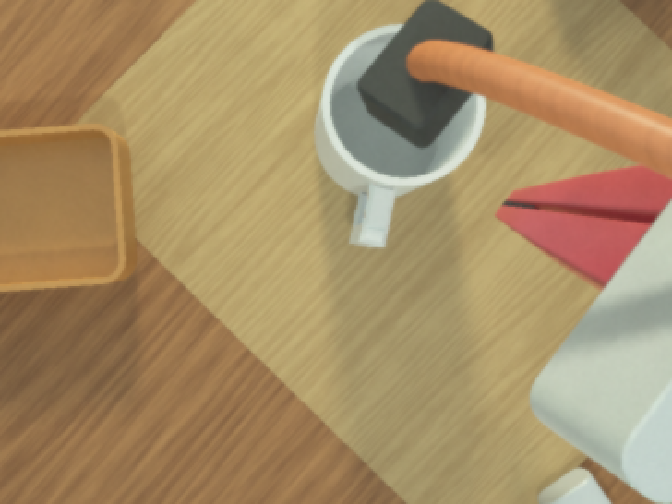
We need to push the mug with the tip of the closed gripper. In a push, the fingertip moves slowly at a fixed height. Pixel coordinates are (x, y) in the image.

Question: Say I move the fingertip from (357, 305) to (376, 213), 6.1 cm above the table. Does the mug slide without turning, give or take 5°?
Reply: Yes.
